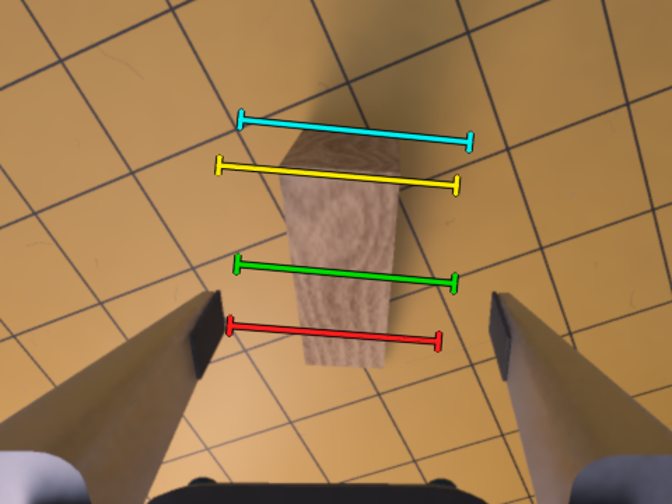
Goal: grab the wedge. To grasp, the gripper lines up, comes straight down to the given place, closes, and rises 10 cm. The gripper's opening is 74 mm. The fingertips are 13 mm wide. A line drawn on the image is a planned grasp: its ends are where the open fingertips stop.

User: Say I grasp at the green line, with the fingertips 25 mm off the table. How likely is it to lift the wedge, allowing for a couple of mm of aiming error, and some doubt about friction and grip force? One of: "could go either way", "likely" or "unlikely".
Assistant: likely
